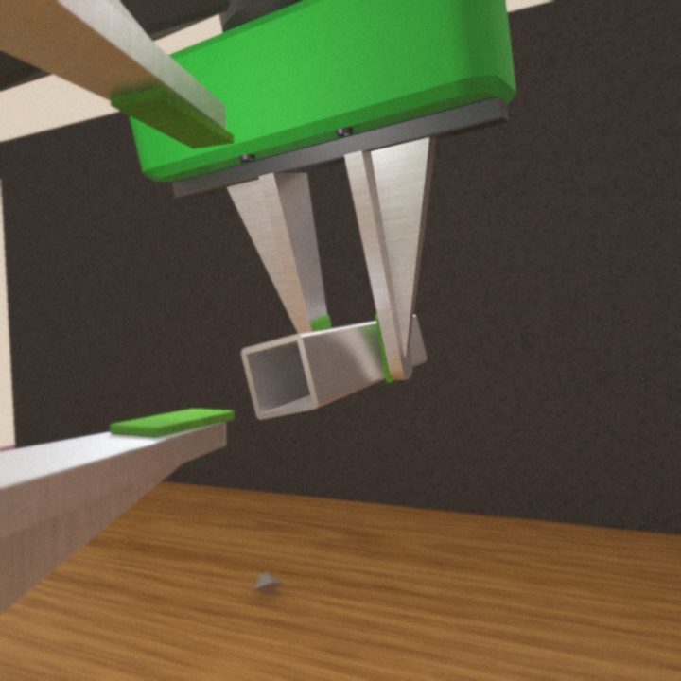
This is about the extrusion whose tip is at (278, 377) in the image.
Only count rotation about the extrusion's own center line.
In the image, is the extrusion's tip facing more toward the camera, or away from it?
Toward
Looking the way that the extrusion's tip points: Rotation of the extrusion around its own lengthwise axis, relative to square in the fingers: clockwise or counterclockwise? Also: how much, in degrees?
8.4° clockwise
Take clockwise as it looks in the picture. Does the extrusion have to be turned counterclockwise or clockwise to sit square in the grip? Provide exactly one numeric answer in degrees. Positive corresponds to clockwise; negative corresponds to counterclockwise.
8.4
